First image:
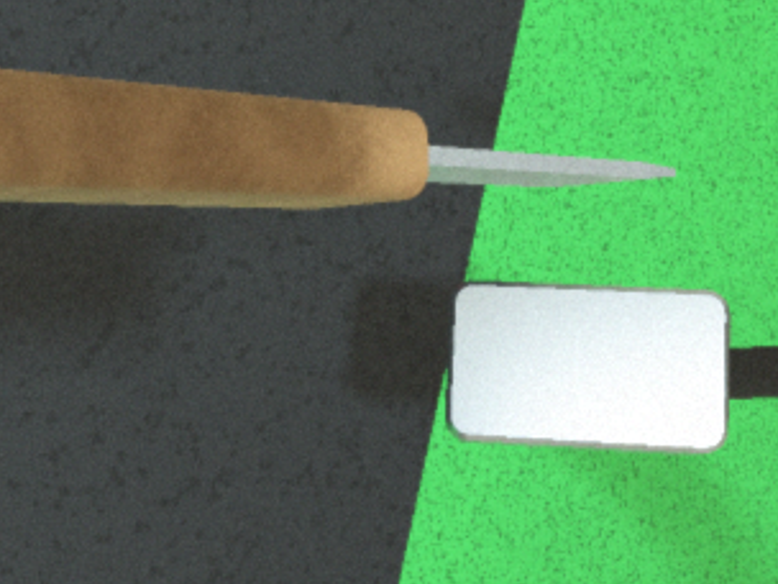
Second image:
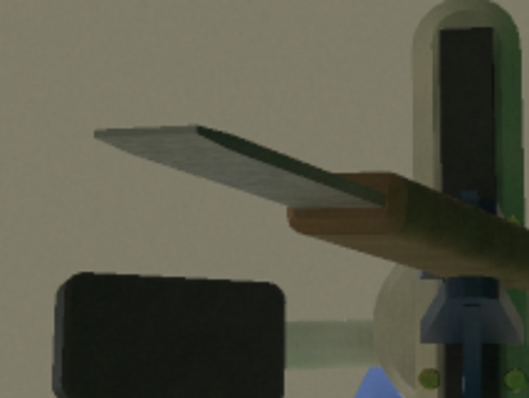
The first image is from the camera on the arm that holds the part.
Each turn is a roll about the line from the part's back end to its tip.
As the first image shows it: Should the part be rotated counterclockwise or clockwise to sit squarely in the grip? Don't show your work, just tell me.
clockwise
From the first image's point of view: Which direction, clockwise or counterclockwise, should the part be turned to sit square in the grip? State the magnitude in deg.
clockwise, 4°
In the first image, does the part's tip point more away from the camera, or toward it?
away
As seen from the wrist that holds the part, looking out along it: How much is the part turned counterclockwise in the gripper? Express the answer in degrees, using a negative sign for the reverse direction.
4
